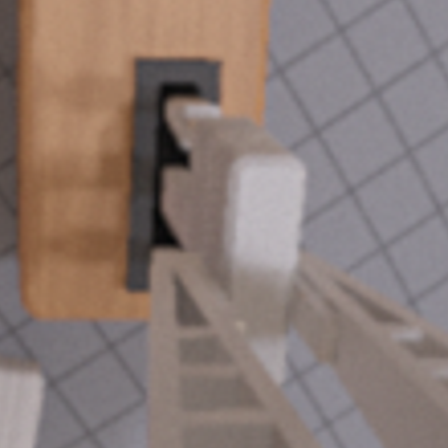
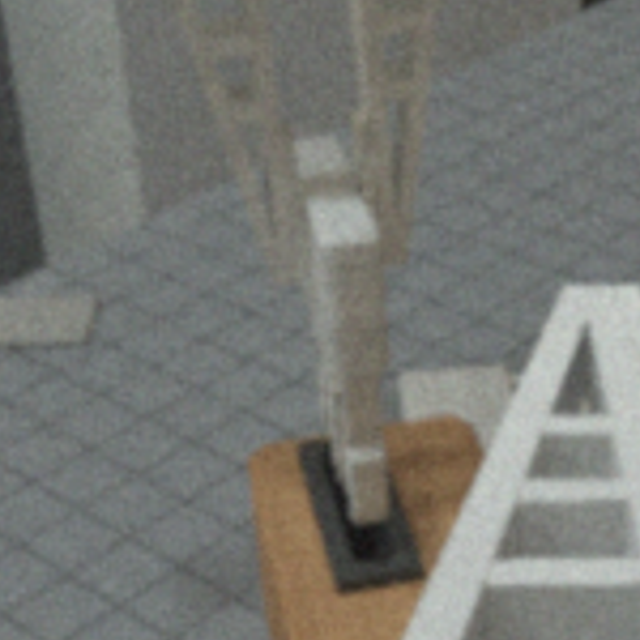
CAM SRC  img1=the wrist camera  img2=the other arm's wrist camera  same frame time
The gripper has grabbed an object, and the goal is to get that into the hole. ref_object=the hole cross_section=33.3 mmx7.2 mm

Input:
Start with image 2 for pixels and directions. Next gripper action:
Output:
It's lined up and straight, so slide it straight in.
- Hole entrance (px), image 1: (174, 180)
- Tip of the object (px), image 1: (181, 188)
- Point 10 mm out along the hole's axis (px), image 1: (184, 197)
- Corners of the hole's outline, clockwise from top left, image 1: (157, 80), (201, 81), (189, 275), (147, 275)
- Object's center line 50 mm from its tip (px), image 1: (254, 306)
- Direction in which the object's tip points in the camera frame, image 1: [0.02, -0.36, 0.93]
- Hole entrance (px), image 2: (356, 501)
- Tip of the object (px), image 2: (355, 469)
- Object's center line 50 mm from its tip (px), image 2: (331, 192)
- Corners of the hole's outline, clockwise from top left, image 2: (318, 449), (359, 443), (399, 557), (354, 565)
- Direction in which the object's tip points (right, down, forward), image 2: [0.04, 0.86, 0.51]
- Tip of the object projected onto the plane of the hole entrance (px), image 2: (357, 503)
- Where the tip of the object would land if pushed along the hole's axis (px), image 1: (174, 177)
